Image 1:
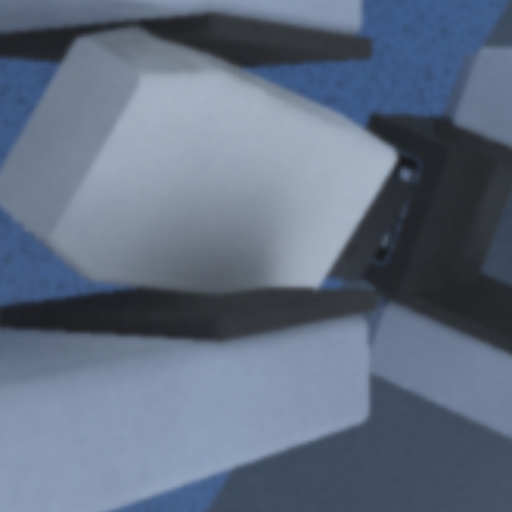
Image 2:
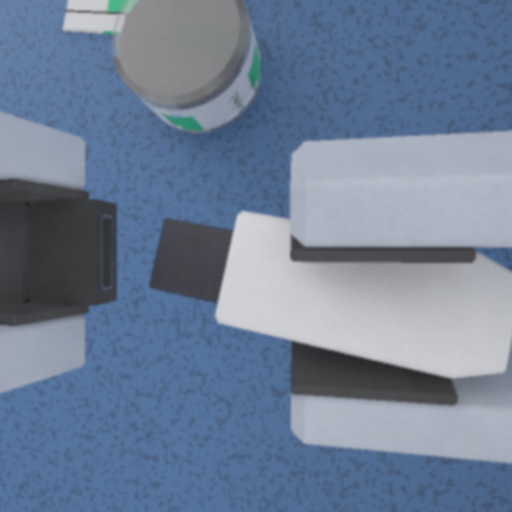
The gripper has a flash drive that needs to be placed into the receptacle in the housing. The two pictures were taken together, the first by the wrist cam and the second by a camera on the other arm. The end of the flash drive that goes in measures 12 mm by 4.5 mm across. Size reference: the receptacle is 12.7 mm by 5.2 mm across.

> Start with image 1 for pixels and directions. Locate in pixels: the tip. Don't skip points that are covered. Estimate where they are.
x=371, y=224
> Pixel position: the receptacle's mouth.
x=383, y=205
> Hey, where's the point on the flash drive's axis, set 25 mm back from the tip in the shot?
x=254, y=191
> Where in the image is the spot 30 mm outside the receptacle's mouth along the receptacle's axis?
x=229, y=218
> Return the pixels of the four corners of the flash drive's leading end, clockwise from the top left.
x=385, y=166, x=417, y=188, x=358, y=283, x=326, y=261
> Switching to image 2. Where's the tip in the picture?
x=159, y=253
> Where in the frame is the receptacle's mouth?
x=107, y=252
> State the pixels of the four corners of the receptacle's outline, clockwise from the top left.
x=102, y=216, x=111, y=218, x=111, y=286, x=102, y=288
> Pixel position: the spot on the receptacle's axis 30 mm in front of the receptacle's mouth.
x=277, y=252
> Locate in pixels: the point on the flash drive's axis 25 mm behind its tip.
x=312, y=285
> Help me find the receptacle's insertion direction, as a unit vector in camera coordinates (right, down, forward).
[-0.95, 0.00, 0.32]
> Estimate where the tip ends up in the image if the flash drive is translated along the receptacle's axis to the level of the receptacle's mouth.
x=98, y=253
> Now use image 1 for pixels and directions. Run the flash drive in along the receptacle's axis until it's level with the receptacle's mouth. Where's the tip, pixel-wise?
x=419, y=219
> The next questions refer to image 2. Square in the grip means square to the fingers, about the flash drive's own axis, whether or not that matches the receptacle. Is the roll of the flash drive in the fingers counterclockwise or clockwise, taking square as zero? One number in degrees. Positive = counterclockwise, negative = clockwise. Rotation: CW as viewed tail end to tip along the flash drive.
-31.8
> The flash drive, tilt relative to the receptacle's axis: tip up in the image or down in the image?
Up
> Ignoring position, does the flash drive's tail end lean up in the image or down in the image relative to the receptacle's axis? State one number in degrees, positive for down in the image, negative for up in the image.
11.2
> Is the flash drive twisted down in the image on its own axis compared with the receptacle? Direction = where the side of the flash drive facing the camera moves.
No
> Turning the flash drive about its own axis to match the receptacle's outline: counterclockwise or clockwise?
Counterclockwise
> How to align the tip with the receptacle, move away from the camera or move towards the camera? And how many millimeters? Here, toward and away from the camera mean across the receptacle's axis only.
5 mm away
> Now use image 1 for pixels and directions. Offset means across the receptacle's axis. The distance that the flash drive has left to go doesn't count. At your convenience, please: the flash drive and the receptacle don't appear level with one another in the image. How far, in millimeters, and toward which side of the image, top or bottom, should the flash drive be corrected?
Toward the top, 2 mm
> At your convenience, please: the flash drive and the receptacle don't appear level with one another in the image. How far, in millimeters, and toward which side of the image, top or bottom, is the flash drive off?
Toward the bottom, 2 mm
